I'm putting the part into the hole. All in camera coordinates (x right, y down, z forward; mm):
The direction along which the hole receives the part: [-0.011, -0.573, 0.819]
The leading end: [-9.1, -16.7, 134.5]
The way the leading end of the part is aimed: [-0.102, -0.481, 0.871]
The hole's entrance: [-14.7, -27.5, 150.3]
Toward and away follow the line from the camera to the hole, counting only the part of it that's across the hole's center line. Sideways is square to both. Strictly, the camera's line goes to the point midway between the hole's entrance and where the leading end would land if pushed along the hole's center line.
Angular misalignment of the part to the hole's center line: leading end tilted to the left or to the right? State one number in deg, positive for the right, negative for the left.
-4
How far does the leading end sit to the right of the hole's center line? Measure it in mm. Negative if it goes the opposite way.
5
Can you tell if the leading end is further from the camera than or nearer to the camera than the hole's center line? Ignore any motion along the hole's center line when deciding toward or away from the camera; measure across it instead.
nearer
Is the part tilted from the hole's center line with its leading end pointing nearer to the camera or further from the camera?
further
